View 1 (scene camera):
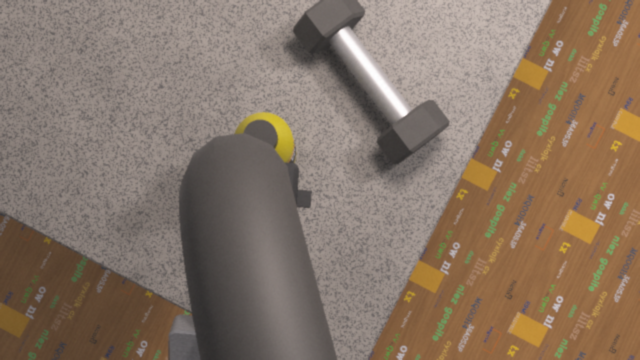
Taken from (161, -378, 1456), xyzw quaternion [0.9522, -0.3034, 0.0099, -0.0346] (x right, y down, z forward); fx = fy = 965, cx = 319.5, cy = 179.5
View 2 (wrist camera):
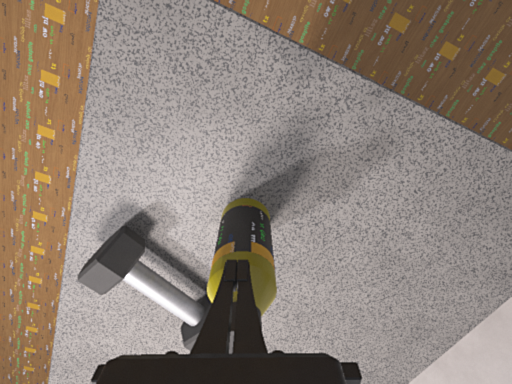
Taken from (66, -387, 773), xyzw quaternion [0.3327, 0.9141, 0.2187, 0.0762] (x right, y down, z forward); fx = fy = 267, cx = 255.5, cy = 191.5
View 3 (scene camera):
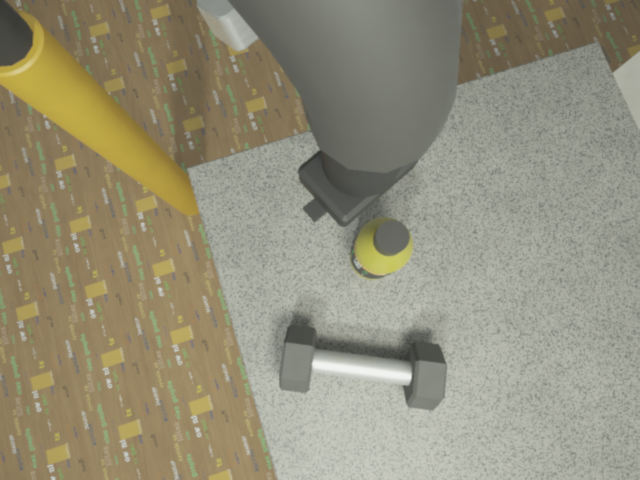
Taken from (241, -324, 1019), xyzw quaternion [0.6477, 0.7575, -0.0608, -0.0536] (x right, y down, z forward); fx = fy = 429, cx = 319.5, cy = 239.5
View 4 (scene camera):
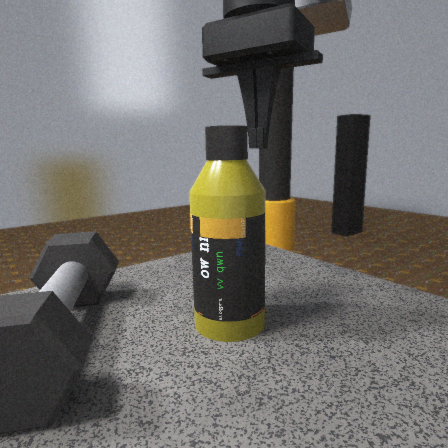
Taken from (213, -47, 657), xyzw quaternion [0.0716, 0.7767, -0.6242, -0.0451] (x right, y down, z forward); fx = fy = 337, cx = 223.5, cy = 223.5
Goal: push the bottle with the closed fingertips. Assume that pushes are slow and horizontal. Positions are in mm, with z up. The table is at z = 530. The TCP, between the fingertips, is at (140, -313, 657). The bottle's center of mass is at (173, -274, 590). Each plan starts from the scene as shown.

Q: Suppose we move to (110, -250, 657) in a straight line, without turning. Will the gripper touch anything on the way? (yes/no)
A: no

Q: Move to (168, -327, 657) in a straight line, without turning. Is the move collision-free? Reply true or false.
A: true
